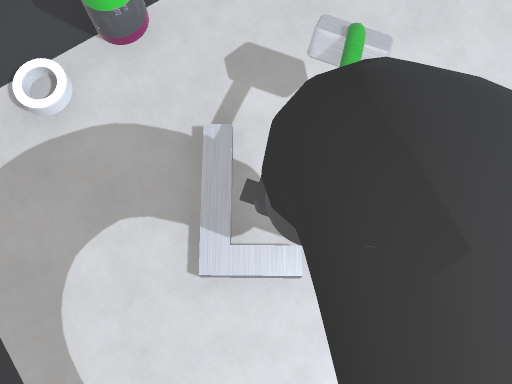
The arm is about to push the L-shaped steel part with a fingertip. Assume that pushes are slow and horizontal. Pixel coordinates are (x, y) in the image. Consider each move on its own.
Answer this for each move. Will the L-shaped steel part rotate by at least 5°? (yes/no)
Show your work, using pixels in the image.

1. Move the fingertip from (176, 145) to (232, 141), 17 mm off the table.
Center of mass: (231, 219)
Looking along the push, its line passes 69 mm left of the center of mass.
Pushing on the left turns it clockwise.
Answer: yes

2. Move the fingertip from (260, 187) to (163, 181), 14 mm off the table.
Center of mass: (231, 219)
Looking along the push, its line passes 30 mm right of the center of mass.
Pushing on the right turns it counterclockwise.
Answer: yes

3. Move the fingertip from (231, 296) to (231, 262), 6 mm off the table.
Center of mass: (231, 219)
The line of the push goes through the center of mass.
That leaves almost no lever to turn it.
Answer: no
